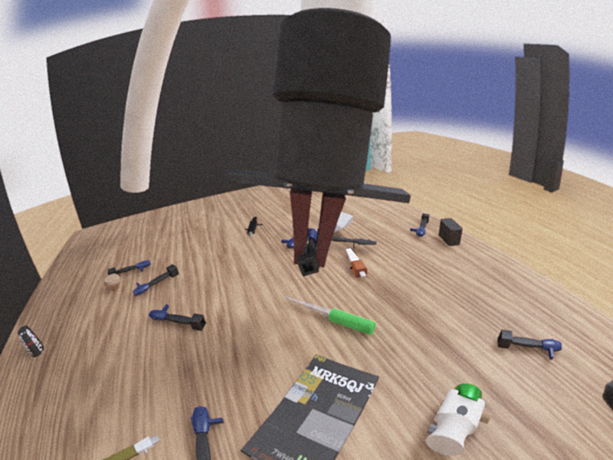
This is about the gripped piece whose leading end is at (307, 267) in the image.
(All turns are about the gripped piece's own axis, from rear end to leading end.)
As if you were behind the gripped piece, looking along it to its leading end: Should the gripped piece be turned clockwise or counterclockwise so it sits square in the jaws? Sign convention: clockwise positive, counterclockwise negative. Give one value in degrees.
-26.8
